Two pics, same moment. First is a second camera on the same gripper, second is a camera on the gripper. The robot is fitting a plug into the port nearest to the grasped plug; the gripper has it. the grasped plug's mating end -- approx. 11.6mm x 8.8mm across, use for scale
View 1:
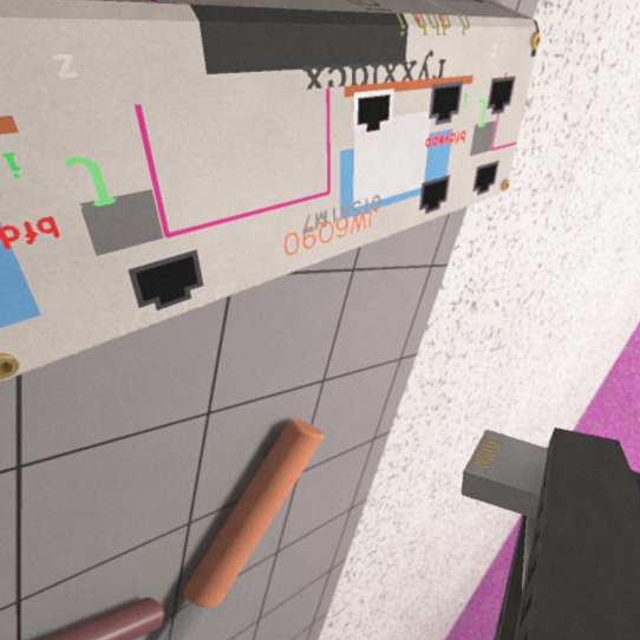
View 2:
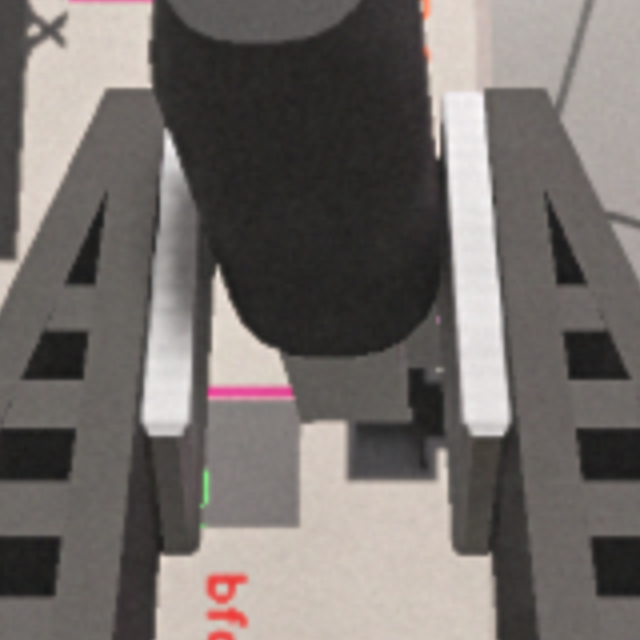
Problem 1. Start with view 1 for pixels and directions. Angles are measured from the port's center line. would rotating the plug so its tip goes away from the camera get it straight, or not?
yes
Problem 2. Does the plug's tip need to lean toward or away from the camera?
It needs to lean away from the camera.
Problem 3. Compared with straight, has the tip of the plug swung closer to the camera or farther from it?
closer
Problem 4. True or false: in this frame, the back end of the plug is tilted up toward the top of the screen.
True
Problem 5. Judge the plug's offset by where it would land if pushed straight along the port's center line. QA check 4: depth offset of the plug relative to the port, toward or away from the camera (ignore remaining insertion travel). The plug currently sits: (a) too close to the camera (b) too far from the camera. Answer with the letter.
a
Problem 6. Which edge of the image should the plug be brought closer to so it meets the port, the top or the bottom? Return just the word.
bottom
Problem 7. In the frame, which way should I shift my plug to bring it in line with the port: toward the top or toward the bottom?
bottom
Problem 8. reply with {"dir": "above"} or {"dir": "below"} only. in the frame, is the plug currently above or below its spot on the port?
{"dir": "above"}
